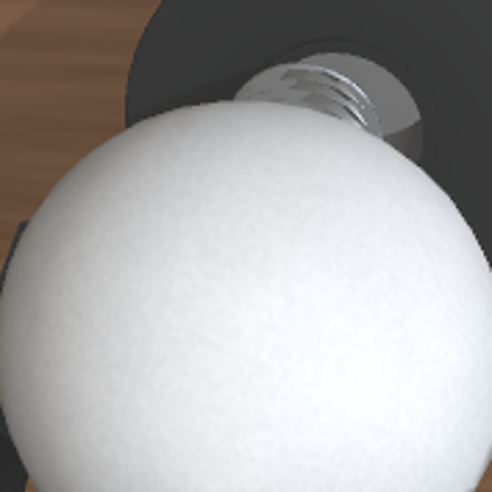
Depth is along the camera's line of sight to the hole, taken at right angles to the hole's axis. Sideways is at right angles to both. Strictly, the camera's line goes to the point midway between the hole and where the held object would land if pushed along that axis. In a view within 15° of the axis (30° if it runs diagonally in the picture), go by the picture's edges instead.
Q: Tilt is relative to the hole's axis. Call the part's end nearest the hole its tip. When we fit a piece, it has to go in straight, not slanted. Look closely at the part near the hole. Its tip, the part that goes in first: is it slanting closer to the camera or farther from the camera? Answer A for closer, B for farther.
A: B
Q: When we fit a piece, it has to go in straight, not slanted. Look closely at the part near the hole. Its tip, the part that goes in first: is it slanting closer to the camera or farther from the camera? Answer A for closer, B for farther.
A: B
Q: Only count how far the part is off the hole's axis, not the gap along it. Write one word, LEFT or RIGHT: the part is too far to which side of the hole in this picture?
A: LEFT
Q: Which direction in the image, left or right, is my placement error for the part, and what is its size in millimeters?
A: Left, 5.1 mm
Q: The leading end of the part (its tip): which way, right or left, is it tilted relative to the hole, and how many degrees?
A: Left, 5°
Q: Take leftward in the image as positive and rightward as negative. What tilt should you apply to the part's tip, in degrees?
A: -5°
